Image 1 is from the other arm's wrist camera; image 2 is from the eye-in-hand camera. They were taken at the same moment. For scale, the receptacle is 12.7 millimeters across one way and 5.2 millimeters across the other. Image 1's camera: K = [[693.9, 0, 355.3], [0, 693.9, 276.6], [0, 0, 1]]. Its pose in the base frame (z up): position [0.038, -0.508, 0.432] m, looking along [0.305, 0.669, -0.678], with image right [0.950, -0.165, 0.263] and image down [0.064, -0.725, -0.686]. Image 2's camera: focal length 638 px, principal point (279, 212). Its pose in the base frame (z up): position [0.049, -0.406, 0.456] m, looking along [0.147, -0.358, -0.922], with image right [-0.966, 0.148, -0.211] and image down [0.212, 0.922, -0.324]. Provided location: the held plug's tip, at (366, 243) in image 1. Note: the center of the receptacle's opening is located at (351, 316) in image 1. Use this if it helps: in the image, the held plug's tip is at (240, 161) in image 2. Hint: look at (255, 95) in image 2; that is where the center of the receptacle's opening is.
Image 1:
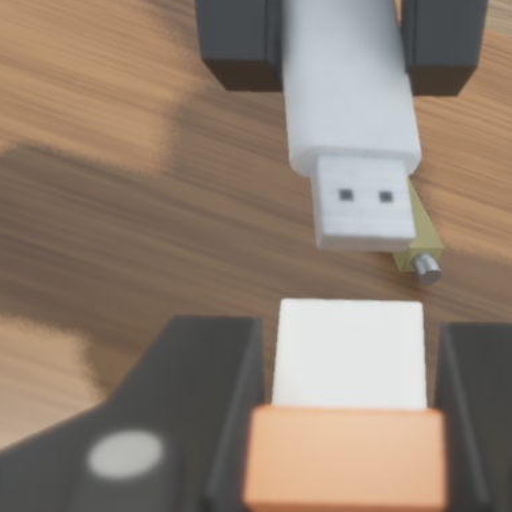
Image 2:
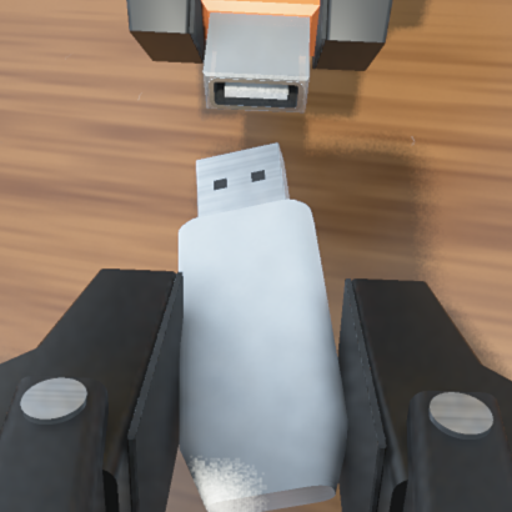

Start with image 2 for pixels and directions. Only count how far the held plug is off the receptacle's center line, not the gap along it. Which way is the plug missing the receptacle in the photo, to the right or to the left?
It's missing it to the left.

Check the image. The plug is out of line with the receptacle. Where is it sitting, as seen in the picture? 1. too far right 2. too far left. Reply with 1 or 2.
2

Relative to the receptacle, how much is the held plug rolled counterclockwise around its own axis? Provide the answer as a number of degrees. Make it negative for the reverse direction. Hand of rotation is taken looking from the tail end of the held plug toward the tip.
13.3

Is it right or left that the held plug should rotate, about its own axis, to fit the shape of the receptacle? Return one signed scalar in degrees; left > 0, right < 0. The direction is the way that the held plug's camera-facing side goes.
-13.3

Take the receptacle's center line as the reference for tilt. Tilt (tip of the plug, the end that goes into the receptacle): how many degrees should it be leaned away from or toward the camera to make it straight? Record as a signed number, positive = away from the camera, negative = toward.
-8.8°

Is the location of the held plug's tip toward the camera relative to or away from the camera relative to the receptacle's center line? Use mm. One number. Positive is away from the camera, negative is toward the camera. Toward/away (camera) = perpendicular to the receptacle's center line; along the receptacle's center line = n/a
1.4

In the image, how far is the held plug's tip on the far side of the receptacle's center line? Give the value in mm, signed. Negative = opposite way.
1.4

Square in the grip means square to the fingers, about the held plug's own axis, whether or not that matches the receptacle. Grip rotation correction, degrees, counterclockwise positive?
-13.8°

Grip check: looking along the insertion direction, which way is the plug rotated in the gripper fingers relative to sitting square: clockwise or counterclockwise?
Counterclockwise

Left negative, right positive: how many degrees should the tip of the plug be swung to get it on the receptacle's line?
6.7°

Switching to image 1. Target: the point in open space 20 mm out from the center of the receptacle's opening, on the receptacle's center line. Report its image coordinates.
(354, 185)

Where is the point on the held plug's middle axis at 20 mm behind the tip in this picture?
(350, 116)

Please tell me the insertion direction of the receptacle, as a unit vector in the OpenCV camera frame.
[-0.02, 0.84, -0.55]

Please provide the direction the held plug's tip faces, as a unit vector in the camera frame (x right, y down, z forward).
[0.10, 0.90, -0.41]

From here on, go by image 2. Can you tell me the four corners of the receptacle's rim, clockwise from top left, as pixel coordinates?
(213, 81), (298, 85), (296, 108), (214, 104)

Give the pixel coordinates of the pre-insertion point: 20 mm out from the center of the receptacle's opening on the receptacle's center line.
(249, 207)

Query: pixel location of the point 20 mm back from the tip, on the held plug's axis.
(250, 276)

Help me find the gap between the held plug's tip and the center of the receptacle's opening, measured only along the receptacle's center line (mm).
11.5 mm

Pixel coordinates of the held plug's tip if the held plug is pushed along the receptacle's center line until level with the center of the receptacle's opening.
(244, 100)

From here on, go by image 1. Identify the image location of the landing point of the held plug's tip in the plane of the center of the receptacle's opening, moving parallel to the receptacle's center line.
(365, 322)

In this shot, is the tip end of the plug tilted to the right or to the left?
It's tilted to the right.

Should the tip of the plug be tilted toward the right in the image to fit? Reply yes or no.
no
